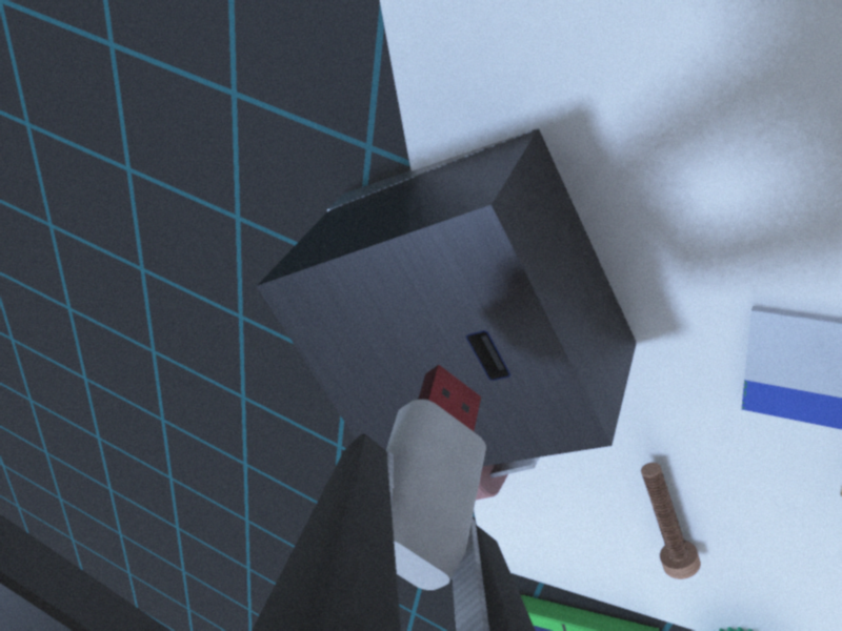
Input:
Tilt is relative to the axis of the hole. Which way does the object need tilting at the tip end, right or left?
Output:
Right
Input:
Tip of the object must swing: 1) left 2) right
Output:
2
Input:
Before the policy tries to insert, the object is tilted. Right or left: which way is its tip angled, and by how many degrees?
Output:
Left, 9 degrees
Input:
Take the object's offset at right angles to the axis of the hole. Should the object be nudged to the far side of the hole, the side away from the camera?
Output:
Yes
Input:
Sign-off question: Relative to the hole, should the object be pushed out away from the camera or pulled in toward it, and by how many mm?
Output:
Out away from the camera, 4.1 mm
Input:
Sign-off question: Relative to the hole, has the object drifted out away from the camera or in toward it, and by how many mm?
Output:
In toward the camera, 4.1 mm
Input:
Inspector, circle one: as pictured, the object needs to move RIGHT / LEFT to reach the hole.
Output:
Right
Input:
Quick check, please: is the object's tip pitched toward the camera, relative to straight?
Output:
Yes
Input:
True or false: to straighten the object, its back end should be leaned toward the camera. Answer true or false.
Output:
true
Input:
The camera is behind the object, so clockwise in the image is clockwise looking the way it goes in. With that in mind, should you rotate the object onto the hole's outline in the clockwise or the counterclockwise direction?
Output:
Rotate it in the clockwise direction.
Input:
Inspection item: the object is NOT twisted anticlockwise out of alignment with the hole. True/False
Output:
False
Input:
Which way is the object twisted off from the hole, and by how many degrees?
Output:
Counterclockwise, 19°
